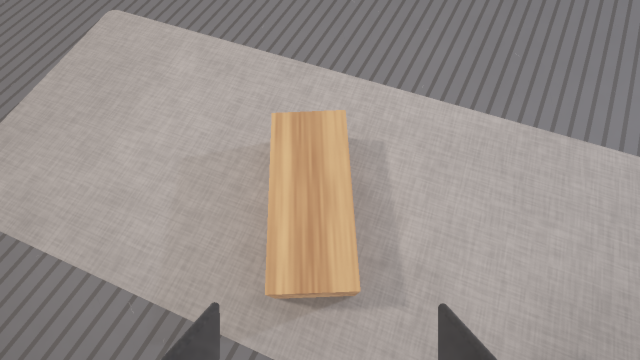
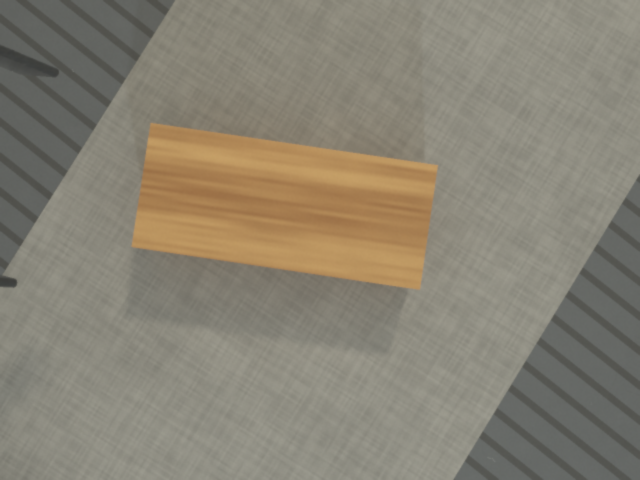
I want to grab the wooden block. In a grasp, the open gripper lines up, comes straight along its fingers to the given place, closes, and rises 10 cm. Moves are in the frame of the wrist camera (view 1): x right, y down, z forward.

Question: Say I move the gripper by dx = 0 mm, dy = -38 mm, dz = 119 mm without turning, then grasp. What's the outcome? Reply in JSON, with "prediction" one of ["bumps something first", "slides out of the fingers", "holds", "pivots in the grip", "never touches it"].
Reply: {"prediction": "bumps something first"}
